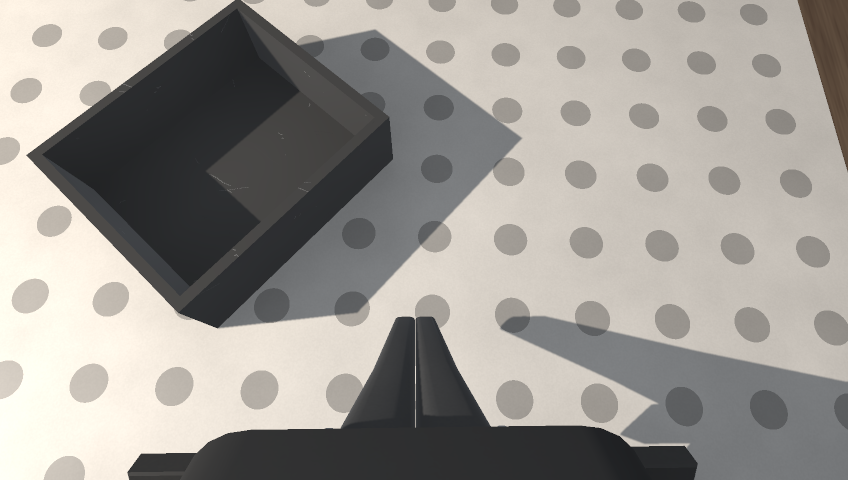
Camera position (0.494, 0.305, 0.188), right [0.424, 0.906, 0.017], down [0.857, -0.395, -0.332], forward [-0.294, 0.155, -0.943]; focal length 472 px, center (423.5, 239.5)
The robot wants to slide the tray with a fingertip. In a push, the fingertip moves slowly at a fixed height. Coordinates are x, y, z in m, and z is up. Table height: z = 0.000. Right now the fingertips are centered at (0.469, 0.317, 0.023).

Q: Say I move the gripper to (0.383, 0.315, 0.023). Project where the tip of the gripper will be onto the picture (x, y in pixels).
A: (321, 131)

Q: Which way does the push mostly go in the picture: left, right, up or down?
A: up

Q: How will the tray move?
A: It slides, and turns counterclockwise by about 20° (seen from above).
